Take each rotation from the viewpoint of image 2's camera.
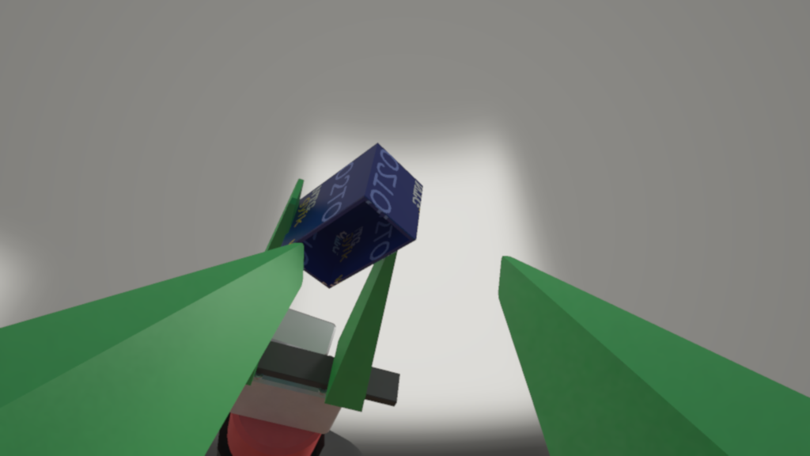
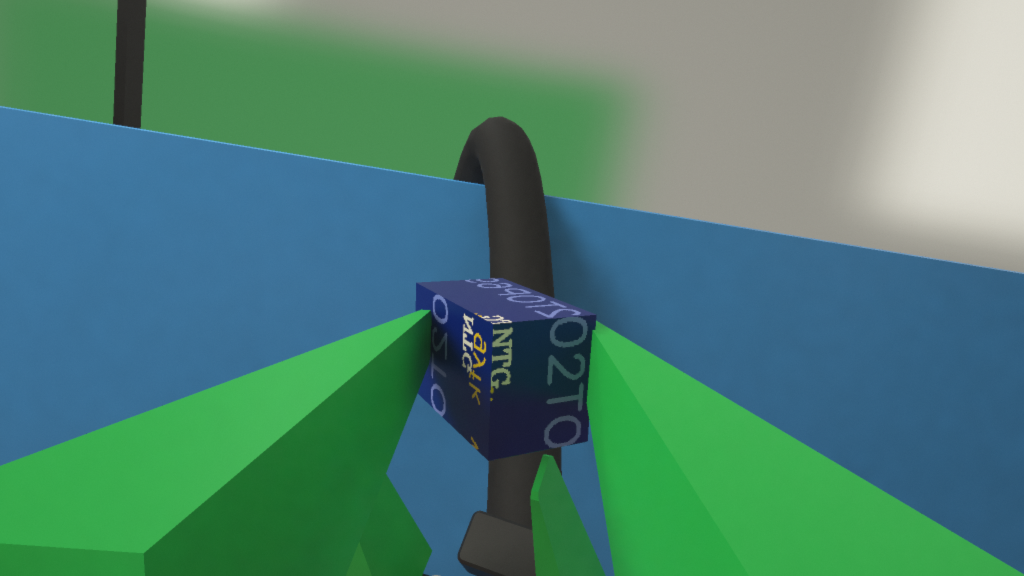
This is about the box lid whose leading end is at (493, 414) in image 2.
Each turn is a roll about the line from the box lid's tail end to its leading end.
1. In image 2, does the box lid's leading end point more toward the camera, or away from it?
Away
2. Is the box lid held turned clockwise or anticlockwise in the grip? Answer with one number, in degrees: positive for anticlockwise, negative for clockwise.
30
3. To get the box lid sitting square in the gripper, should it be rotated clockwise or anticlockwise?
Clockwise
